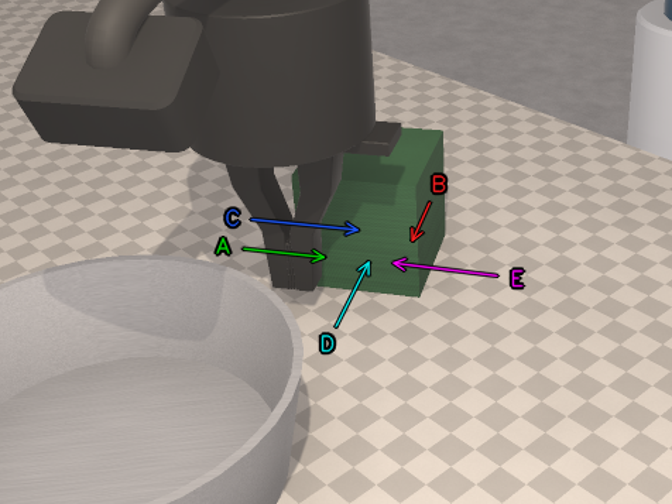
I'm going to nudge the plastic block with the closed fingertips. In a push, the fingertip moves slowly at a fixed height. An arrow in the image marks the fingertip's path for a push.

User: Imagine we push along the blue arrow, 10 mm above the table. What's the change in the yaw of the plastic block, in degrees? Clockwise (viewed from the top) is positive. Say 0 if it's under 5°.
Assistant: 9

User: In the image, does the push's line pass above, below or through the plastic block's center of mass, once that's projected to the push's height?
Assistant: Above it

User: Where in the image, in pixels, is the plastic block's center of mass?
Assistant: [373, 207]

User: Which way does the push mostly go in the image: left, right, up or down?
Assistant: right
